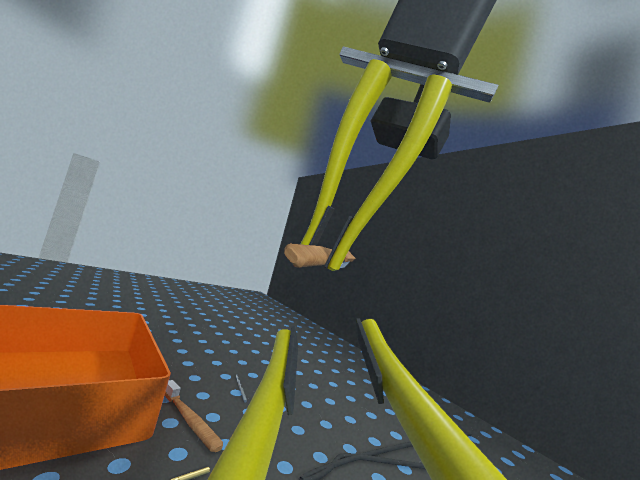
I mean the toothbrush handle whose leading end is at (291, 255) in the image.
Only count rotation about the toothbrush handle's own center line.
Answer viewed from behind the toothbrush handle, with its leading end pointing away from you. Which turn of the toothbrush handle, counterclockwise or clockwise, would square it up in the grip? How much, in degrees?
clockwise, 18.3°
